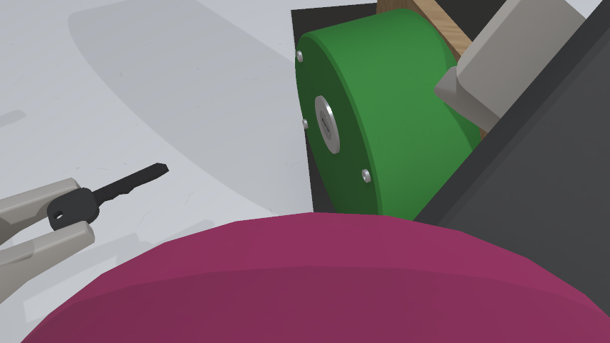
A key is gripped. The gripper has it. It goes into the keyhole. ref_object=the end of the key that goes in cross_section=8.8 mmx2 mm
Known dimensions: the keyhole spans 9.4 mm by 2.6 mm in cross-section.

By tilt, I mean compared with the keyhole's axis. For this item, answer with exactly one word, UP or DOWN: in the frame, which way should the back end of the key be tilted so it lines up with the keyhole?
UP

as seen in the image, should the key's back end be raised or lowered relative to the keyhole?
it should be raised.

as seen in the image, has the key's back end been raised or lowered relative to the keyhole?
it's been lowered.

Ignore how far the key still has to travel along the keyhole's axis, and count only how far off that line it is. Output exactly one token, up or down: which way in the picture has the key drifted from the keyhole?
up

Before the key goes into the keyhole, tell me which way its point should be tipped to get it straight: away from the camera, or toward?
Toward
